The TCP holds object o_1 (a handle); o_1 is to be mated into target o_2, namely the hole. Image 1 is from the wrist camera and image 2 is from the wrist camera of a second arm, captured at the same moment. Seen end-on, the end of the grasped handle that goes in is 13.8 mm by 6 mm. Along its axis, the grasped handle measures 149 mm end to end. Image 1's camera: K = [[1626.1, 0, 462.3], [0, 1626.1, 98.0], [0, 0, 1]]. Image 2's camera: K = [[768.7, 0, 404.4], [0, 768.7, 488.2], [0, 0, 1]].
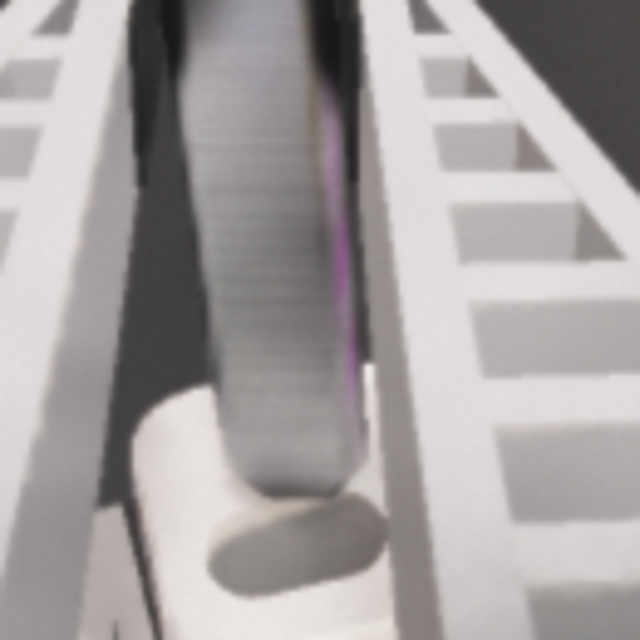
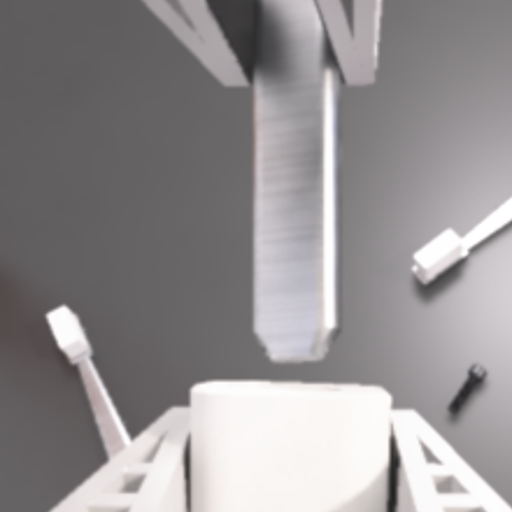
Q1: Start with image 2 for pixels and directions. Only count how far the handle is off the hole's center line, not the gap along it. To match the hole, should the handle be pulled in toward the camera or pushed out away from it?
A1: Pulled in
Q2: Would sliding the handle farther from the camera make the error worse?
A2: Yes
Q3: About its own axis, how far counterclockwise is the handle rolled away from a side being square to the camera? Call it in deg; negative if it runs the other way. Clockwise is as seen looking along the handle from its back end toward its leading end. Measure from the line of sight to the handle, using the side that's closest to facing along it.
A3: -24
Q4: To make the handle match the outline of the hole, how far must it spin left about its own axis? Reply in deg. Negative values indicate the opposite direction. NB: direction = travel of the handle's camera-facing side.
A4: -20
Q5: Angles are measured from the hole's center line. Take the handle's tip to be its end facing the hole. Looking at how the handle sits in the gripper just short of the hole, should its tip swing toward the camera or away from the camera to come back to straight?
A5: Its tip should swing 12° away from the camera.
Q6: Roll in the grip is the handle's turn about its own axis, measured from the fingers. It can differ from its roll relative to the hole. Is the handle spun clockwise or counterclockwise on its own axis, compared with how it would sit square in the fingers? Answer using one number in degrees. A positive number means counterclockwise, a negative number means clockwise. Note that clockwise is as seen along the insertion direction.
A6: -8
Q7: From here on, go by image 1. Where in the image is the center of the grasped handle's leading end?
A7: [299, 484]
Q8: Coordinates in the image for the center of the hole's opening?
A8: [297, 542]
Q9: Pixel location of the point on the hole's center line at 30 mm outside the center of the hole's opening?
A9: [297, 342]
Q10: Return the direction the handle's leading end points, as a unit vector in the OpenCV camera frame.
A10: [0.02, 0.85, 0.53]
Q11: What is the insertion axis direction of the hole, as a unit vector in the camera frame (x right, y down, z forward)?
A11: [-0.07, 0.73, 0.68]
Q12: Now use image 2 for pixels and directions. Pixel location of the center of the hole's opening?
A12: [287, 387]
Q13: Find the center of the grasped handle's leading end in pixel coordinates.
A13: [296, 359]
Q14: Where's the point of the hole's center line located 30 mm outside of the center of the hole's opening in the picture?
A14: [290, 173]
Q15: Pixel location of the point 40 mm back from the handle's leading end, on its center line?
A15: [296, 100]
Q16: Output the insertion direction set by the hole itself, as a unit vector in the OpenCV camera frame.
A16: [-0.04, 0.99, 0.17]
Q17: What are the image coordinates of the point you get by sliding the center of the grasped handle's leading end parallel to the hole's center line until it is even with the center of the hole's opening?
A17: [296, 387]
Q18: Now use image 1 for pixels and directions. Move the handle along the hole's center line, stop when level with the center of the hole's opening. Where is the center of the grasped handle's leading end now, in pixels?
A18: [299, 509]
